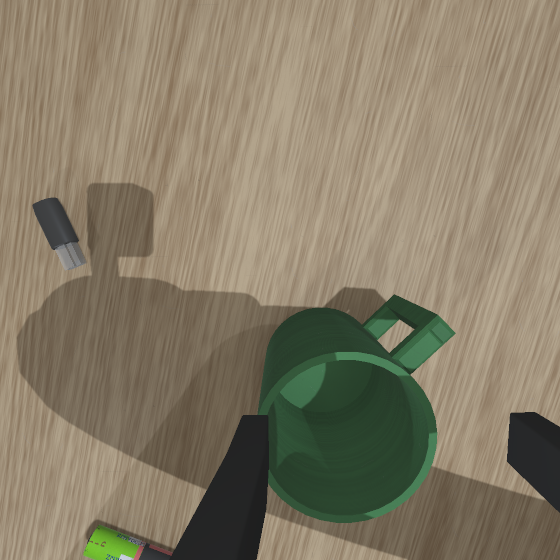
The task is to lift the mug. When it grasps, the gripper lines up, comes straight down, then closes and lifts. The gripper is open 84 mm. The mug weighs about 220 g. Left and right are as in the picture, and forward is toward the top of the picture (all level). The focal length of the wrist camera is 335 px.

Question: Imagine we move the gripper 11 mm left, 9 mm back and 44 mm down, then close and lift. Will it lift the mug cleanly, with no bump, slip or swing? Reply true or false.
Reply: true

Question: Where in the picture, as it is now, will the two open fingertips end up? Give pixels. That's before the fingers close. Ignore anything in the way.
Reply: (250, 404) and (422, 402)
